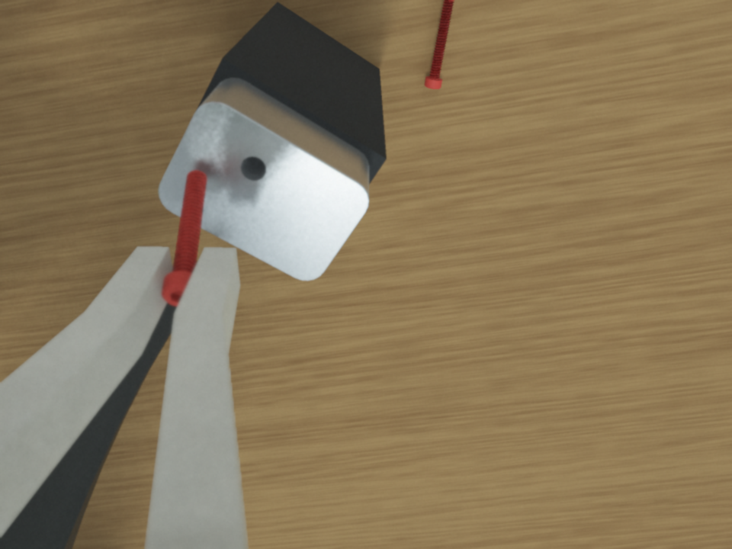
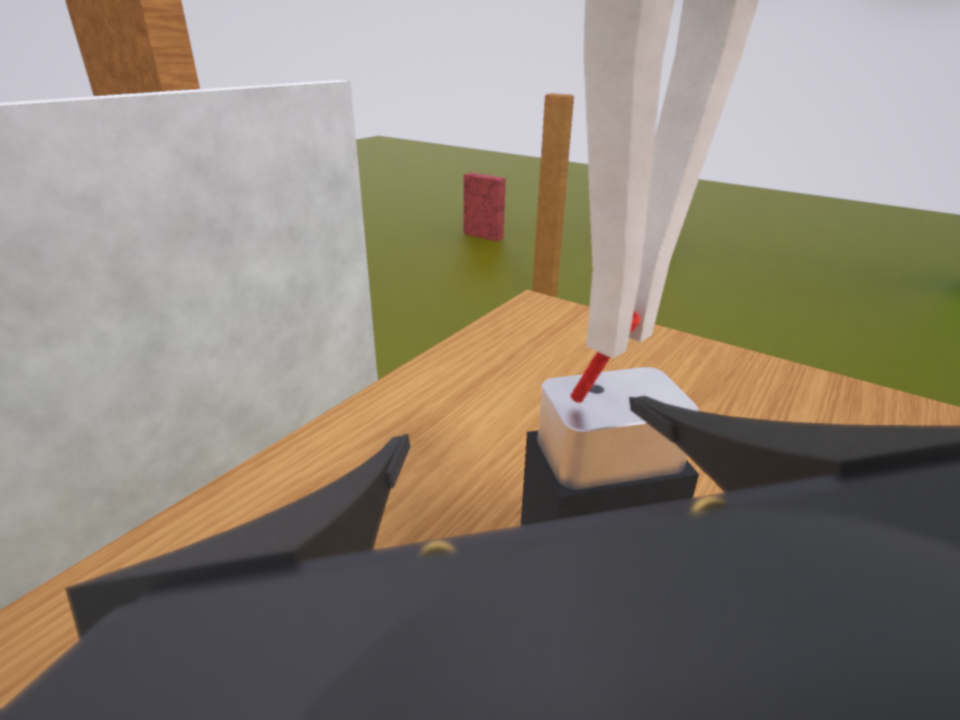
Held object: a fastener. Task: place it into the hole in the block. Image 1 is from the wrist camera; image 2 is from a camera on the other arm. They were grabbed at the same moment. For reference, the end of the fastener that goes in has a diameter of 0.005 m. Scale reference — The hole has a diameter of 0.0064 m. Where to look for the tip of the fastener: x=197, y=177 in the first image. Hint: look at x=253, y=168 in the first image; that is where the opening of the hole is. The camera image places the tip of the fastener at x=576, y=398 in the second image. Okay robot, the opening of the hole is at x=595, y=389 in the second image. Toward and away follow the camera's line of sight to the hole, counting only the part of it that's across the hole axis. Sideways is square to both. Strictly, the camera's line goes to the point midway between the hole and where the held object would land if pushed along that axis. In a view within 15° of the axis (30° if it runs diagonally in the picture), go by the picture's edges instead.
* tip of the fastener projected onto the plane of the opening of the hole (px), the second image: x=575, y=405
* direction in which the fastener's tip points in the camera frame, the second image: [-0.31, 0.71, 0.63]
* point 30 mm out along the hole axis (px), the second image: x=605, y=313
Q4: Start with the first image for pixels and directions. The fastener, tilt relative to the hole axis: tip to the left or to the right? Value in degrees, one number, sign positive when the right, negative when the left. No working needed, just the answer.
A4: -15
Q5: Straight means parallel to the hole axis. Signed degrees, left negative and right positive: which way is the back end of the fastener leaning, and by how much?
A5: +15°
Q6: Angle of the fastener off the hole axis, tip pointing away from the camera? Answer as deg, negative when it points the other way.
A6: -15
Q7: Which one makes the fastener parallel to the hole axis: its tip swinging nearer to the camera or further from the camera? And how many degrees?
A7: 15 deg further
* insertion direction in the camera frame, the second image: [-0.01, 0.86, 0.50]
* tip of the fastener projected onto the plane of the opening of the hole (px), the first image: x=199, y=172
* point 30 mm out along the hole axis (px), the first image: x=230, y=219
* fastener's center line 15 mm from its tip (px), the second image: x=595, y=367
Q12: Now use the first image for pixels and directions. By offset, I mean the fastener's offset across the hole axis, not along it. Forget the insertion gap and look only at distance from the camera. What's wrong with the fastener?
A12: Too far from the camera.
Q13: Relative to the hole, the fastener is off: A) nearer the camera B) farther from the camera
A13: B
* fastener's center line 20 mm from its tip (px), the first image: x=188, y=236
